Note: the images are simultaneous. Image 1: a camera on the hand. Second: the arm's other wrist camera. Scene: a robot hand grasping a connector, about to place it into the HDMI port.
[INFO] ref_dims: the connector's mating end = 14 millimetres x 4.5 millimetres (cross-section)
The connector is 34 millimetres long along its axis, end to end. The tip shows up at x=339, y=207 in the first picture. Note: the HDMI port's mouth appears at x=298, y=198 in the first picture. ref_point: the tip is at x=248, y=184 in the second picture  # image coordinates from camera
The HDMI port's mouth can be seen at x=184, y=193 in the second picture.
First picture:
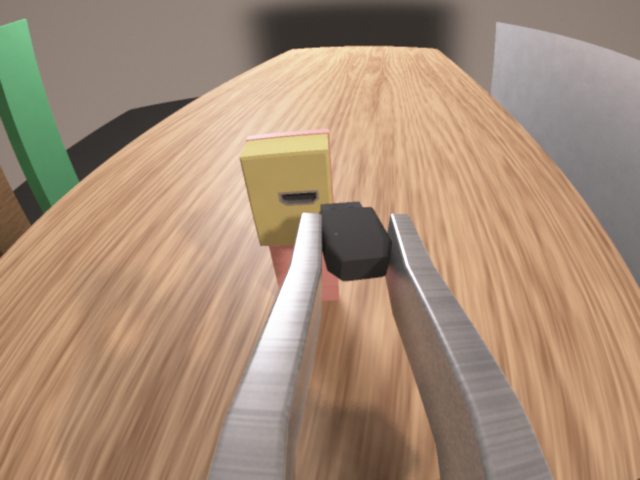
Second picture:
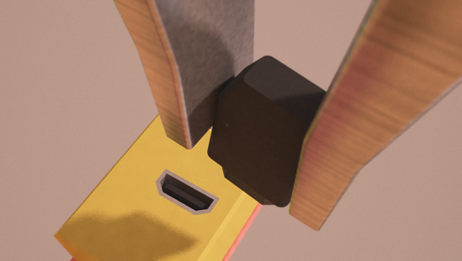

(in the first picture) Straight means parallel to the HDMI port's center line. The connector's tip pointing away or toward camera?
away

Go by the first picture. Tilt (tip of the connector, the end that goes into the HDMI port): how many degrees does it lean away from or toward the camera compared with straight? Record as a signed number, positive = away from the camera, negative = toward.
4.5°

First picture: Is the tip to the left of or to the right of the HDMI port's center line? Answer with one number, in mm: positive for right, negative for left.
15.4

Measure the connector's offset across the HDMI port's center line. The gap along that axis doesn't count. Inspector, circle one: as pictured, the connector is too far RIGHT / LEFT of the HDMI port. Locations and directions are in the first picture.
Right

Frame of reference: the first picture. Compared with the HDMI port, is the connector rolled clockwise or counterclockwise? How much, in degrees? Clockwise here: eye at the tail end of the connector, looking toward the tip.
Clockwise, 4.5°

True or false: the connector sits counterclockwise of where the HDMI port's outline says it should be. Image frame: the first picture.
False.

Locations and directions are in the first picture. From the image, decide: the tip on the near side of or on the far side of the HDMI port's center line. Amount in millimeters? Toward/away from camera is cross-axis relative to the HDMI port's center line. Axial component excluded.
Near side, 5.4 mm

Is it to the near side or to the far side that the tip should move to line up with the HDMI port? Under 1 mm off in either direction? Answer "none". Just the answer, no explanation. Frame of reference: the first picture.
Far side

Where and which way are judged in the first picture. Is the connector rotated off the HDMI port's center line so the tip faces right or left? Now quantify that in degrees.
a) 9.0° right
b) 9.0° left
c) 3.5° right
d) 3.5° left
b

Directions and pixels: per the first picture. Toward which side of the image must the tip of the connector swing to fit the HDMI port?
Right
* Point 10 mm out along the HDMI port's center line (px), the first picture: x=297, y=212
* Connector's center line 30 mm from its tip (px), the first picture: x=361, y=260
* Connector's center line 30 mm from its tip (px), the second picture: x=282, y=102
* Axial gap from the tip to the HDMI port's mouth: 14.3 mm
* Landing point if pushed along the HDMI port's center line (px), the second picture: x=248, y=212
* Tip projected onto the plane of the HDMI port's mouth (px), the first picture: x=338, y=187
